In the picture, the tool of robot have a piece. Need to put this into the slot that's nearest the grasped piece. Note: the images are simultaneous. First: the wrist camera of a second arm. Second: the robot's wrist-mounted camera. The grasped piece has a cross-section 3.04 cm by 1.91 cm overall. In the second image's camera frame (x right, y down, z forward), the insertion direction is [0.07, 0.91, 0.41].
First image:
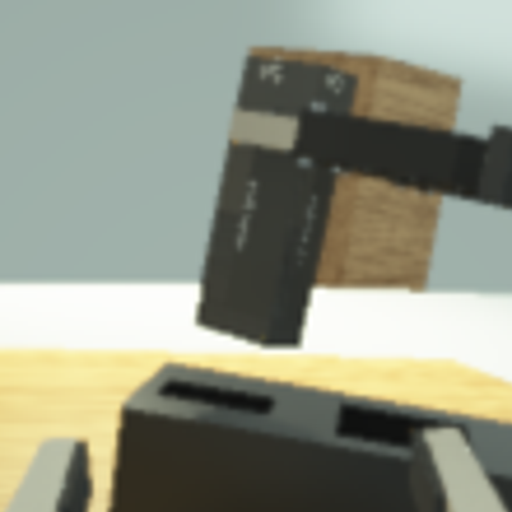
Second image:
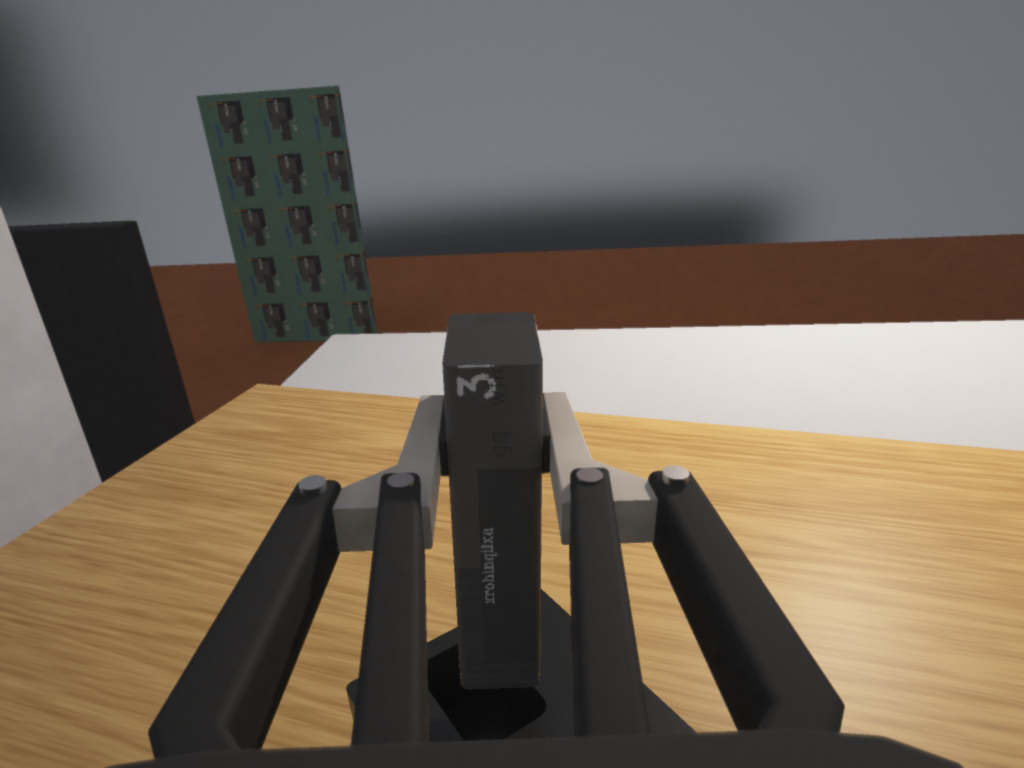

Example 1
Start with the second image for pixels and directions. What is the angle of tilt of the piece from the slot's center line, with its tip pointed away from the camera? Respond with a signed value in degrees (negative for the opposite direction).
+1
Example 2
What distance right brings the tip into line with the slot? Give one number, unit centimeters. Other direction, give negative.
-0.64
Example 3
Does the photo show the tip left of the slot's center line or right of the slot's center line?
Right
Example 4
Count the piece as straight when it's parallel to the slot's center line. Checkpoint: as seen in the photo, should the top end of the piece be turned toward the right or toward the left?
left
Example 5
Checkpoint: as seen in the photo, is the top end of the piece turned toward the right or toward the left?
right
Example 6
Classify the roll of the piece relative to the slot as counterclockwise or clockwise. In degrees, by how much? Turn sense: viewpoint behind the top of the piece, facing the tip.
32° clockwise
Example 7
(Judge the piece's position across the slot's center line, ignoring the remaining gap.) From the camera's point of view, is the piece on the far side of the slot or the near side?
The near side
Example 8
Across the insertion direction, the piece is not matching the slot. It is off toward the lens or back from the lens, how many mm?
Toward the lens, 3.0 mm.
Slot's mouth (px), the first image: (217, 396)
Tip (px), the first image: (246, 337)
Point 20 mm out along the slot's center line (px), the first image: (226, 332)
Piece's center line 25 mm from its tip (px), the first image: (262, 256)
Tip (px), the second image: (499, 639)
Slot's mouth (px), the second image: (480, 687)
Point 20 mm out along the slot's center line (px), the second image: (473, 631)
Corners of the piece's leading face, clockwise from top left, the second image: (464, 599), (532, 597), (540, 687), (460, 690)
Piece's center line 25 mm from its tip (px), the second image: (497, 562)
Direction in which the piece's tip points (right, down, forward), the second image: [0.01, 0.91, 0.42]
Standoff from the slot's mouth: 1.88 cm
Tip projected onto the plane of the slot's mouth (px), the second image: (504, 692)
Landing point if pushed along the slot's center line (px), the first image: (237, 396)
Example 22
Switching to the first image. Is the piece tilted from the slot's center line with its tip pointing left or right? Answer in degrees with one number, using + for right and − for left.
-3
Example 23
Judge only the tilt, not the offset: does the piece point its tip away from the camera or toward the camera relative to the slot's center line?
Toward
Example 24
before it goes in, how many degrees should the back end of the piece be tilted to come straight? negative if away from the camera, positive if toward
+2°
